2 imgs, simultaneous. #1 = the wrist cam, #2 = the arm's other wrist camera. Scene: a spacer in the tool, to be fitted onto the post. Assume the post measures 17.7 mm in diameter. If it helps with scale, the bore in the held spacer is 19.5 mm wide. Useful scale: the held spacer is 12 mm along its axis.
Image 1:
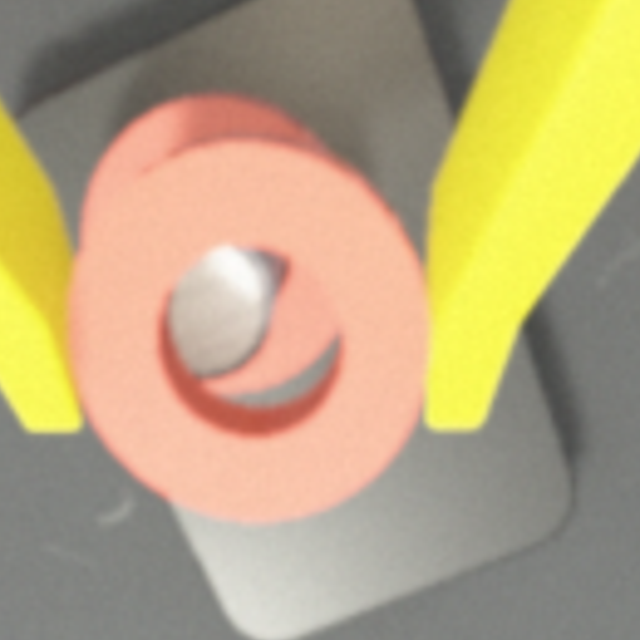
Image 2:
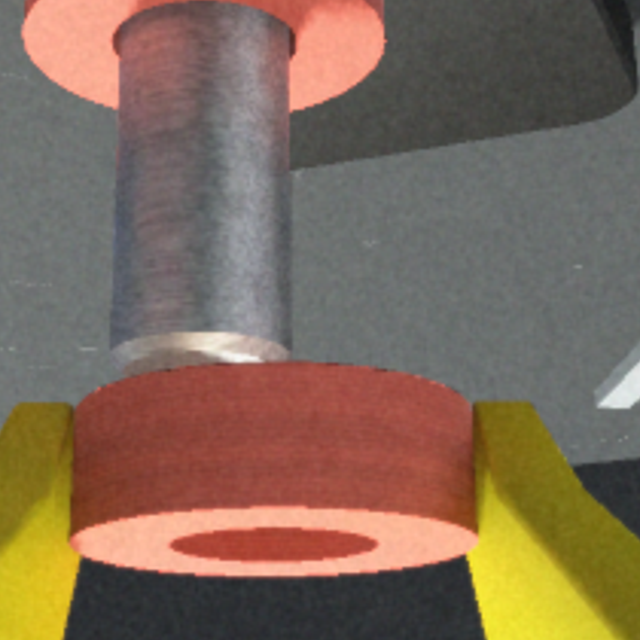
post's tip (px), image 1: [197, 307]
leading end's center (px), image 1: [257, 319]
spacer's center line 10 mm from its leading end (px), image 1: [252, 340]
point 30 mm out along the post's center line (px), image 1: [168, 374]
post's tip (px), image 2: [200, 372]
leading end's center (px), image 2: [273, 414]
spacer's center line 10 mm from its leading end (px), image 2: [273, 519]
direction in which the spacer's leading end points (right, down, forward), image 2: [-0.01, -0.92, 0.38]
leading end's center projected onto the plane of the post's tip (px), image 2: [273, 373]
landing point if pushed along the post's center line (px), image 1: [258, 311]
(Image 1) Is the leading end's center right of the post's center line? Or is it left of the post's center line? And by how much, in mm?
right, 7.0 mm
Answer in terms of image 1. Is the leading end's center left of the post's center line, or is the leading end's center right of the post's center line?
right
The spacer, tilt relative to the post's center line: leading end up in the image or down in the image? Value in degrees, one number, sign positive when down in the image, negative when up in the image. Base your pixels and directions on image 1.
0
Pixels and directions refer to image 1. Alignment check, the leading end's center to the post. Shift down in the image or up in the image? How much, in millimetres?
up, 0.6 mm
